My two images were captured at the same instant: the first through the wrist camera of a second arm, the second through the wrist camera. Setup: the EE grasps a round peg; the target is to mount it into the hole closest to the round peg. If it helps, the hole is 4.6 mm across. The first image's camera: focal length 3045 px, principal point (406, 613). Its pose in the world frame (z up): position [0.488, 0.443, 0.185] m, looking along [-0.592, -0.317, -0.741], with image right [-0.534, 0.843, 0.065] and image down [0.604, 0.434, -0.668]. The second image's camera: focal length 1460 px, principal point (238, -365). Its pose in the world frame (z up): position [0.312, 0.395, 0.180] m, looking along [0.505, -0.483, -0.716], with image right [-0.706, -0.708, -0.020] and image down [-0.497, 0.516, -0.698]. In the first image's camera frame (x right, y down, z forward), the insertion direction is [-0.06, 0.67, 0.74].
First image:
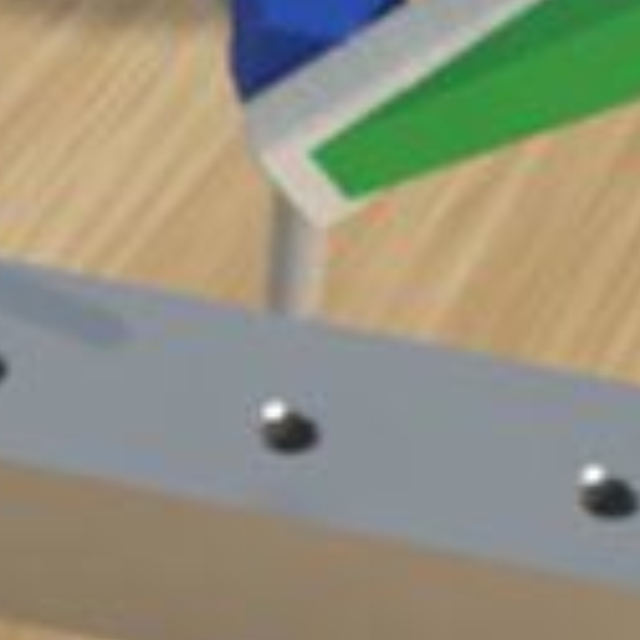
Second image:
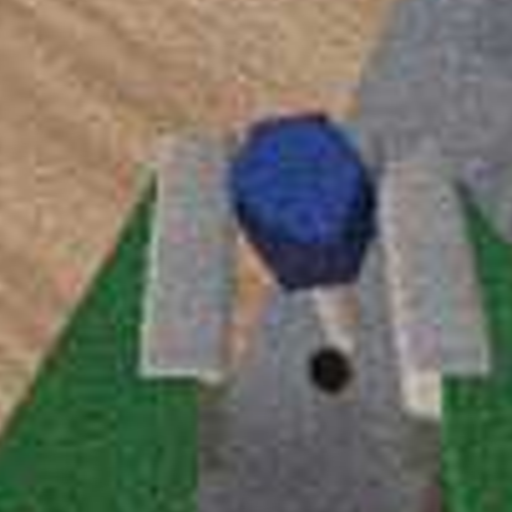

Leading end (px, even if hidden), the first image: (290, 300)
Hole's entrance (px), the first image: (289, 429)
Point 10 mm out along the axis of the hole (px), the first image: (294, 333)
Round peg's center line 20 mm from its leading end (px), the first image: (308, 118)
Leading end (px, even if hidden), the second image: (347, 323)
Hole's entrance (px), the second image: (330, 367)
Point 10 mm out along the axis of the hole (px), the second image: (333, 332)
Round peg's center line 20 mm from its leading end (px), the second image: (318, 241)
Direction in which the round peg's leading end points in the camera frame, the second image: [0.18, 0.69, 0.70]
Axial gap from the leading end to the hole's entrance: 12.1 mm
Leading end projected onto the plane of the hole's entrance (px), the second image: (343, 366)
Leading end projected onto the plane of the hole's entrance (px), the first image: (285, 417)
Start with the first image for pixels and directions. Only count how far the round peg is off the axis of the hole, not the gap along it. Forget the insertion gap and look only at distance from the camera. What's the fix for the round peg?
Move it toward the camera.
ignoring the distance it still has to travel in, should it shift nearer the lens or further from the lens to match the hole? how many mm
nearer the lens, 1.3 mm
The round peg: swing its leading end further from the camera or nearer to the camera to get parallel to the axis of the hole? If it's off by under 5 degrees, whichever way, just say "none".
Nearer
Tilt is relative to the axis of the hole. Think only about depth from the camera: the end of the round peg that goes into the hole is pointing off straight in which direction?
Away from the camera
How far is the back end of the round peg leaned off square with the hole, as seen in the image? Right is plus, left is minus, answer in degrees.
2°
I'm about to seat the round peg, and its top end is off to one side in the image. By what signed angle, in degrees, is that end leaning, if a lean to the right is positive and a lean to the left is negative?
2°
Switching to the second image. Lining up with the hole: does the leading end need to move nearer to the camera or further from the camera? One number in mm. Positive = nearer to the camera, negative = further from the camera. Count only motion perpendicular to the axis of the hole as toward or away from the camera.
0.3
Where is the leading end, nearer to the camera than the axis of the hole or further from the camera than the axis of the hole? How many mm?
0.3 mm further
